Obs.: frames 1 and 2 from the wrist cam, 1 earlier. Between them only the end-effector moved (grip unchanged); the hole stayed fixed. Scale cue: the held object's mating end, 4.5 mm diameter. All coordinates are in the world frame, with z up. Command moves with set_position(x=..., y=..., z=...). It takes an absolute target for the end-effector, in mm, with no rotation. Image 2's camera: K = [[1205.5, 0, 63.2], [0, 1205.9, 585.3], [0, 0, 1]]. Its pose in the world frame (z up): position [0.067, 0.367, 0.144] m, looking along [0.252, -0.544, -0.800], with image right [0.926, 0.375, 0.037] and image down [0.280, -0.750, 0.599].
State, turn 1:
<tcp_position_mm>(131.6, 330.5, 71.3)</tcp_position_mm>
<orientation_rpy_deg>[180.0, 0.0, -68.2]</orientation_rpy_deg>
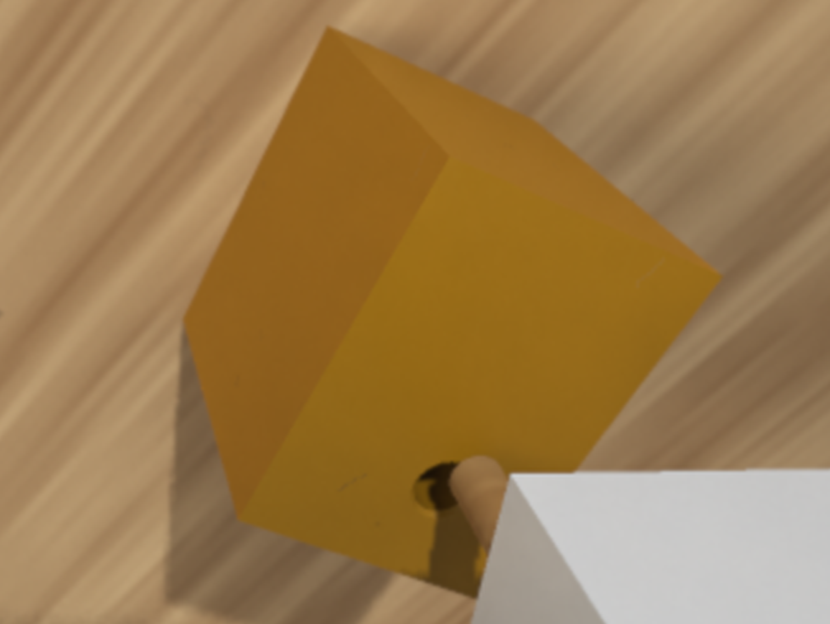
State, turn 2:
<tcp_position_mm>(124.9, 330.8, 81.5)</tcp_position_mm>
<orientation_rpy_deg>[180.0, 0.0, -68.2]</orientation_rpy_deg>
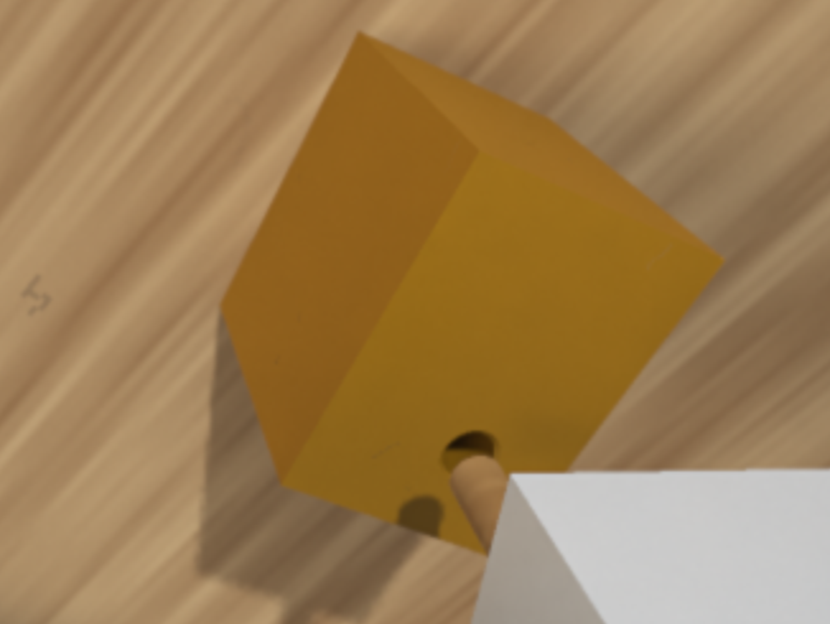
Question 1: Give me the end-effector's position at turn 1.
(131.6, 330.5, 71.3)
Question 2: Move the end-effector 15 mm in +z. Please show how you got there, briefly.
Now at (124.9, 330.8, 81.5)
Move by (0.0, 0.0, 15.0)
x: 124.9 + 0.0 = 124.9
y: 330.8 + 0.0 = 330.8
z: 81.5 + 15.0 = 96.5
So: set_position(x=124.9, y=330.8, z=96.5)
